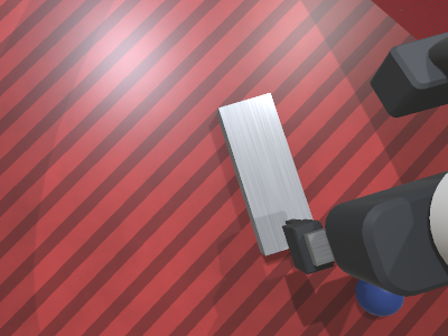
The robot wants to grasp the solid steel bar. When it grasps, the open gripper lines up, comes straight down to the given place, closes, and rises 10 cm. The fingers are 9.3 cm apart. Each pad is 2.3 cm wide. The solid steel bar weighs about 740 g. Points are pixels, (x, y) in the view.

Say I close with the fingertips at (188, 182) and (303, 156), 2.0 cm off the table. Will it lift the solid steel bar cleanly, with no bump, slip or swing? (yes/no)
no
